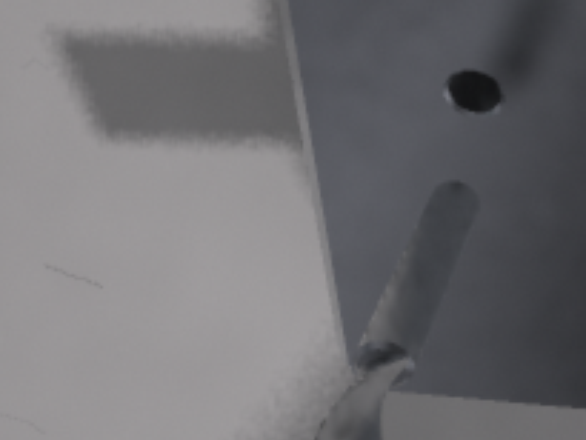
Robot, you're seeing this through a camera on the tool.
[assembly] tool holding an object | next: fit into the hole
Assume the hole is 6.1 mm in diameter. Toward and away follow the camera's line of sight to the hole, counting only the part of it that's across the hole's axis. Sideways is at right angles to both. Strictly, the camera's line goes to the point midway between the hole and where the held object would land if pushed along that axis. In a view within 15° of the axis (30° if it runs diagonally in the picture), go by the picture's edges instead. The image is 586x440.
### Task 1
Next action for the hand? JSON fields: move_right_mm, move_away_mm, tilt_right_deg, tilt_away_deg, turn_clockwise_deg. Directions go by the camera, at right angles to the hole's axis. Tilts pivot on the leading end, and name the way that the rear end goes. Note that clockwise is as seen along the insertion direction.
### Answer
{"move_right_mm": -2.0, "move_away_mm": -5.1, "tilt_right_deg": 3, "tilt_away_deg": 10, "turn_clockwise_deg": 0}
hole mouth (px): [474, 94]
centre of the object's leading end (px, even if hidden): [456, 199]
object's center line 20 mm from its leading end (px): [410, 304]
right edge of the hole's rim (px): [499, 103]
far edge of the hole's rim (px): [467, 113]
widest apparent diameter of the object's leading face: 40 px
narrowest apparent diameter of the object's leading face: 32 px
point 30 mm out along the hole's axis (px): [409, 274]
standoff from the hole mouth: 0.013 m
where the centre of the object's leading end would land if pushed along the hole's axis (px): [479, 131]
